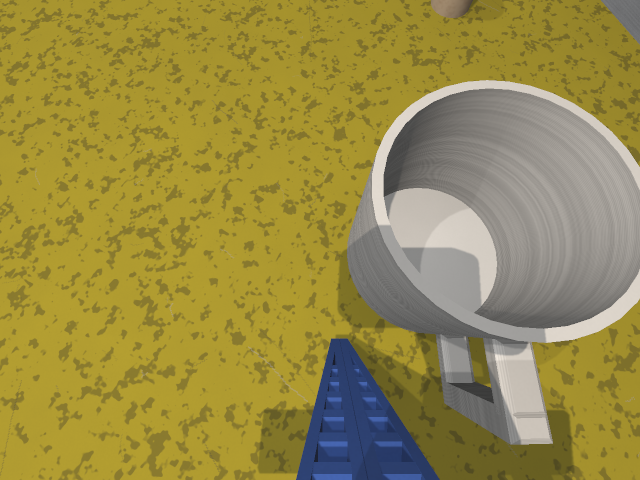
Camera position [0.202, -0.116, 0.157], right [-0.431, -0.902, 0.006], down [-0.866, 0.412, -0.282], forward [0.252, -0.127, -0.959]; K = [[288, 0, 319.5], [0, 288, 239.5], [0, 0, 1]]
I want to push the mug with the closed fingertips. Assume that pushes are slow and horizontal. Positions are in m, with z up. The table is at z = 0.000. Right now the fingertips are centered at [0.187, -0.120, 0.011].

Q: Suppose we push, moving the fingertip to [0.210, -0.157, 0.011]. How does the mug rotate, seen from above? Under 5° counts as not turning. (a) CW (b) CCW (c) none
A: a
